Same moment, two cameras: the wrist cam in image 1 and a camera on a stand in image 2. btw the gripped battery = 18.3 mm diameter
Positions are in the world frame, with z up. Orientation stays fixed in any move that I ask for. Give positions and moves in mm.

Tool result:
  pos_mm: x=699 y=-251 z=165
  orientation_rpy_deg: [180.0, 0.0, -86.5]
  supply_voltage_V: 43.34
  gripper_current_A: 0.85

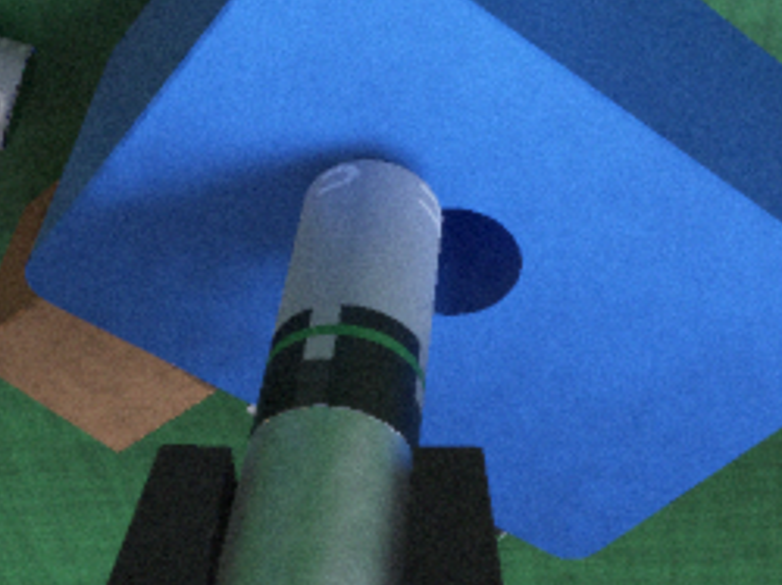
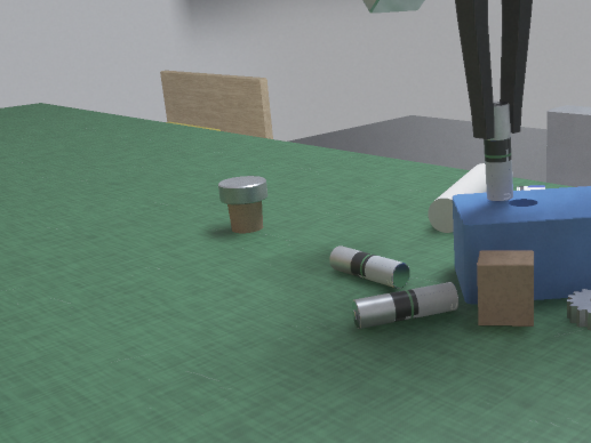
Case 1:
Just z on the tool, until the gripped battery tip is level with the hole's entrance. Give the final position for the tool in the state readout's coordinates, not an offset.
x=699 y=-251 z=161

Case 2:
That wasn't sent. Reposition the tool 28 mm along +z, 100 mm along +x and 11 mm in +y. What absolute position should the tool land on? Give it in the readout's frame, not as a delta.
x=799 y=-240 z=193
